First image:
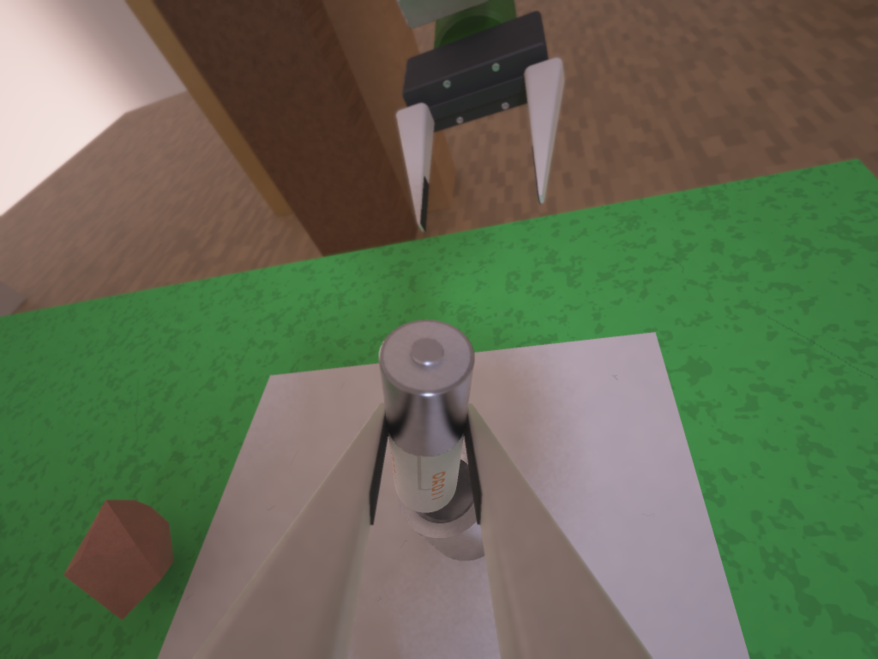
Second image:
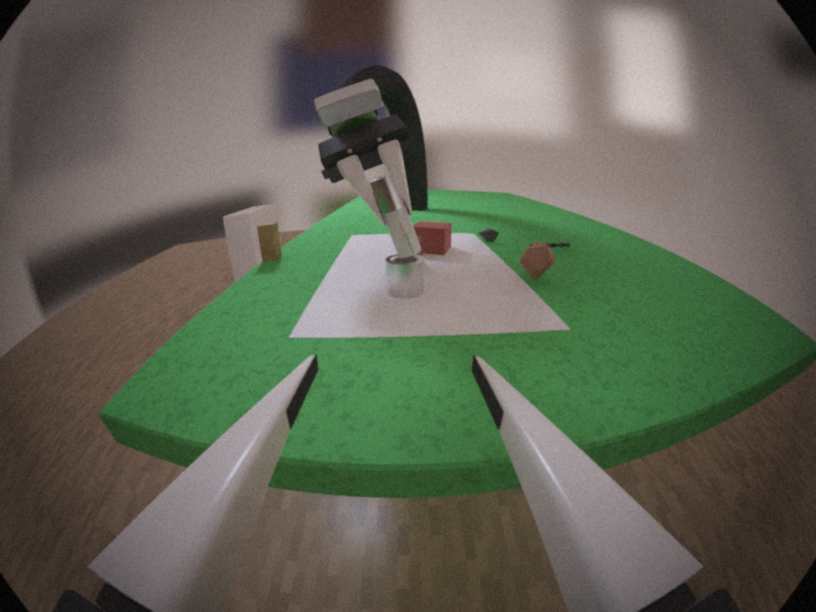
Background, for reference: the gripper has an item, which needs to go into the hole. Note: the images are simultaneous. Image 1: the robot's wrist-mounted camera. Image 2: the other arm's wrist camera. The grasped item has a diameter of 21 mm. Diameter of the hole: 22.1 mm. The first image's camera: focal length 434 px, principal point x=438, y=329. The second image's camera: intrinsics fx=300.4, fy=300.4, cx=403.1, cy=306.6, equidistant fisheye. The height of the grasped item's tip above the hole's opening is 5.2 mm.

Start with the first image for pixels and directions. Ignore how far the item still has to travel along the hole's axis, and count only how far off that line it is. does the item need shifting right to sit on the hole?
yes

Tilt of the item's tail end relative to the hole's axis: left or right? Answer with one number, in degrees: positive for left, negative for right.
-19.0

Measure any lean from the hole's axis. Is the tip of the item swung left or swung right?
It's swung left.
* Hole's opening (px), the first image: x=443, y=484
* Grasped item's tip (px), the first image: x=425, y=481
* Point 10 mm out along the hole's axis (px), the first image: x=434, y=473
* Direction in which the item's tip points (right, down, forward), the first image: [-0.03, 0.66, 0.75]
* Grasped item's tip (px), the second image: x=409, y=252
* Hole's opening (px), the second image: x=404, y=258
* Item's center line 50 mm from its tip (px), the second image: x=389, y=199
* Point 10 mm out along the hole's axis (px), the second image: x=404, y=247
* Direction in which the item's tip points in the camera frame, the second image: [0.34, 0.82, 0.45]
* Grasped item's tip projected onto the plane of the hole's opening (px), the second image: x=409, y=258
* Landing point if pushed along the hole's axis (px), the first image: x=430, y=486
